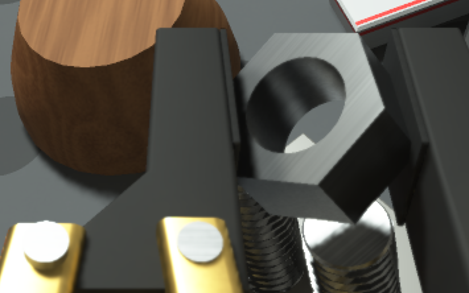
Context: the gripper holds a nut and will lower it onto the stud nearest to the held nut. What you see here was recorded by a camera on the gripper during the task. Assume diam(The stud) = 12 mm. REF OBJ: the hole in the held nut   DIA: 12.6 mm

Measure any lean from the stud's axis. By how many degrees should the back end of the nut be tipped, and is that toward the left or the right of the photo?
19°, toward the right.
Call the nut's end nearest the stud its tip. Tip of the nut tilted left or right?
Right
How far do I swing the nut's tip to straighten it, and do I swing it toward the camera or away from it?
3°, toward the camera
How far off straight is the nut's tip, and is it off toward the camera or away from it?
3°, away from the camera
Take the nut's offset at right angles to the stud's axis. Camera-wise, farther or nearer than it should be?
Farther
